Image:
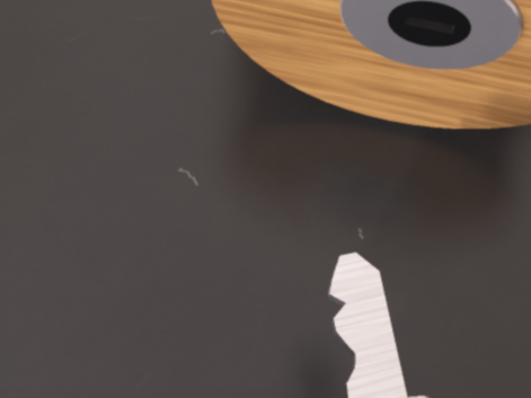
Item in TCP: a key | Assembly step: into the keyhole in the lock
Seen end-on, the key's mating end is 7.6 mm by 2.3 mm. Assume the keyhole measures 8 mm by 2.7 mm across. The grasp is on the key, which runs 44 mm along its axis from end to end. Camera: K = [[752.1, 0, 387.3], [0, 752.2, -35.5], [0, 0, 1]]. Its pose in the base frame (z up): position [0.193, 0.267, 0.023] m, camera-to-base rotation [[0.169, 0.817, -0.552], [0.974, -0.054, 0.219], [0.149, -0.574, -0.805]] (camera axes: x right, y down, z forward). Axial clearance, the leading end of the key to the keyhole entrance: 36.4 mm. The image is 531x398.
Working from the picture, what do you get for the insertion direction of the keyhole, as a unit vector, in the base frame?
[-0.95, 0.31, 0.00]
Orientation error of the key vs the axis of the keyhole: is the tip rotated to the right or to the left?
left
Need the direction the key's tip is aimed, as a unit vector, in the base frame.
[-1.00, -0.07, -0.01]
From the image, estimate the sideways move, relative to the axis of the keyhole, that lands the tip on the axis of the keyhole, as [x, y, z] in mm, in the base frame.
[2.0, 6.1, 5.8]
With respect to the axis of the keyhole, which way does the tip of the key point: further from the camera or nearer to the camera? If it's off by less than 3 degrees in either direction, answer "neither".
neither
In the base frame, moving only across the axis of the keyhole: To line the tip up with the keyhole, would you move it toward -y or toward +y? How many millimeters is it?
6.1 mm +y
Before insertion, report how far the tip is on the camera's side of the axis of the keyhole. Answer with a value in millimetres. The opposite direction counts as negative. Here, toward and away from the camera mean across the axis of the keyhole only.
-5.2
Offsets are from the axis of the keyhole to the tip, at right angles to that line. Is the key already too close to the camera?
No
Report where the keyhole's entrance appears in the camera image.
(429, 24)
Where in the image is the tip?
(346, 256)
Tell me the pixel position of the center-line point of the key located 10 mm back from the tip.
(362, 333)
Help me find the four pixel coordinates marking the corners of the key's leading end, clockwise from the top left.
(339, 255), (355, 252), (353, 257), (337, 260)
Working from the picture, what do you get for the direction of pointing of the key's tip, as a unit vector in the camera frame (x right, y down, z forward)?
[-0.24, -0.81, 0.54]
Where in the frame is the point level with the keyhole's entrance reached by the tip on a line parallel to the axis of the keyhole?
(385, 34)
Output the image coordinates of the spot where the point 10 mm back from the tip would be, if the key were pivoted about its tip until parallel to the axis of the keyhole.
(333, 334)
